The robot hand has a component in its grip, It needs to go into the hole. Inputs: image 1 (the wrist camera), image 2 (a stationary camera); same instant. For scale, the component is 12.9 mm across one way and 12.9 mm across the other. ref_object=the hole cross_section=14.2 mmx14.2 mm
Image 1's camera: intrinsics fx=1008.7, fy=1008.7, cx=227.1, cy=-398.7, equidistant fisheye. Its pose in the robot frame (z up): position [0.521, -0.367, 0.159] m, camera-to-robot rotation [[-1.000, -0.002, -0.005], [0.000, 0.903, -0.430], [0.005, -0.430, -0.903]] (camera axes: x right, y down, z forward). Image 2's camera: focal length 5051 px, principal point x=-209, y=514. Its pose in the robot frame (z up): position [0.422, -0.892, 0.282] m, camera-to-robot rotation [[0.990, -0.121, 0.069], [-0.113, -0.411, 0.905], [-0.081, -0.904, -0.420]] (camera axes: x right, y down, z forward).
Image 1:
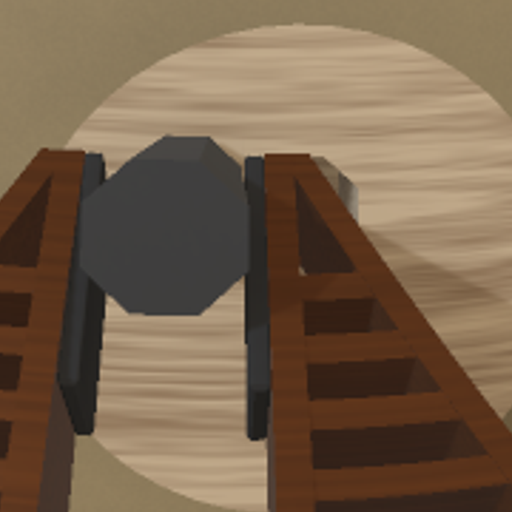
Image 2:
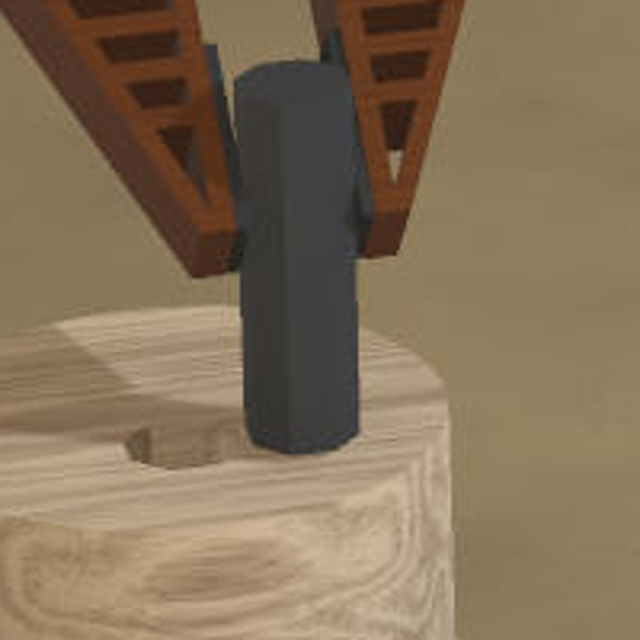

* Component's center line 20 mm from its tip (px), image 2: x=298, y=277
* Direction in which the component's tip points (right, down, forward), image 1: [0.00, 0.47, 0.88]
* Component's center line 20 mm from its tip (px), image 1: x=178, y=204
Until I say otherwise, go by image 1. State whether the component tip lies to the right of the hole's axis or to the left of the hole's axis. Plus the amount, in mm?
14 mm left
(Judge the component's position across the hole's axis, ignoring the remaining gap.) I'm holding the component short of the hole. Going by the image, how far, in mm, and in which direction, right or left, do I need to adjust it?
14 mm, right
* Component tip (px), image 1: x=186, y=187
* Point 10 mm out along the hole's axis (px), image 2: x=180, y=367
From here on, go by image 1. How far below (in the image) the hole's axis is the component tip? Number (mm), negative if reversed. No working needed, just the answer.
-4
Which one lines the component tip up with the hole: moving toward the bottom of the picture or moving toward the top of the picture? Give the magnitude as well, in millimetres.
4 mm down
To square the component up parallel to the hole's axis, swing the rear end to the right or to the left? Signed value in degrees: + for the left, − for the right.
0
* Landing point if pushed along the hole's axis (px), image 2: x=302, y=442
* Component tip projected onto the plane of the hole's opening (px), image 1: x=187, y=185
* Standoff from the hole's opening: 2 mm
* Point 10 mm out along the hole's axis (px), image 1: x=306, y=225
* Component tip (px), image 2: x=302, y=430
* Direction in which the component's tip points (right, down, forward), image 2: [0.07, 0.89, 0.46]
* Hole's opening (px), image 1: x=300, y=212
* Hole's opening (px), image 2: x=184, y=443
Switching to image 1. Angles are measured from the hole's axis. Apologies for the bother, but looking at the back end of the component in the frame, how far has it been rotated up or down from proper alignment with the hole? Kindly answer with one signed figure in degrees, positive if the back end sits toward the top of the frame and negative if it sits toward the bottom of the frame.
+2°
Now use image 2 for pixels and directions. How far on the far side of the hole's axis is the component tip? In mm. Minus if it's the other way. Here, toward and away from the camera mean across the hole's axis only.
-1
